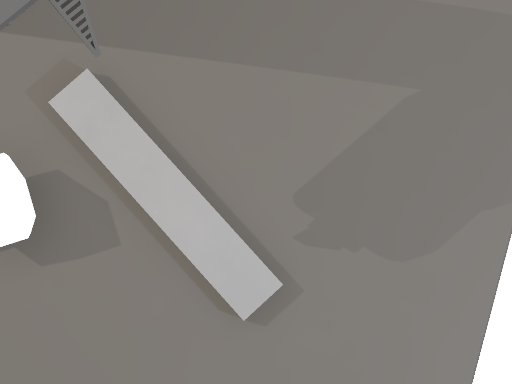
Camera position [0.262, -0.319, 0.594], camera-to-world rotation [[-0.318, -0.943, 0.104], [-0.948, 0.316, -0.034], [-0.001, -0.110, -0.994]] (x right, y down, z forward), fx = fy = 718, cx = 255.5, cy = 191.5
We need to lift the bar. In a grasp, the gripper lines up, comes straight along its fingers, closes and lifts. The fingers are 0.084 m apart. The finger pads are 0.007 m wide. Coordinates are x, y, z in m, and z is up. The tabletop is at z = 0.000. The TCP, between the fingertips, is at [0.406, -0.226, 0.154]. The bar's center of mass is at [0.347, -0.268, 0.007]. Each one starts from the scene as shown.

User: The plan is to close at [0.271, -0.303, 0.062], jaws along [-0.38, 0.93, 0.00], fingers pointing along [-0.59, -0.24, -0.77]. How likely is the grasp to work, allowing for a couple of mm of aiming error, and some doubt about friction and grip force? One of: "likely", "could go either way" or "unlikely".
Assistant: unlikely

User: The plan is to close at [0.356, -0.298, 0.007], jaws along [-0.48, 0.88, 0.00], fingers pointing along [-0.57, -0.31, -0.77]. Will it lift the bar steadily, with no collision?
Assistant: No.

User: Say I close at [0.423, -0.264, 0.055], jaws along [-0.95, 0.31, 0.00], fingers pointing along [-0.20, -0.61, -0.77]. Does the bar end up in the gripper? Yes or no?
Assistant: No
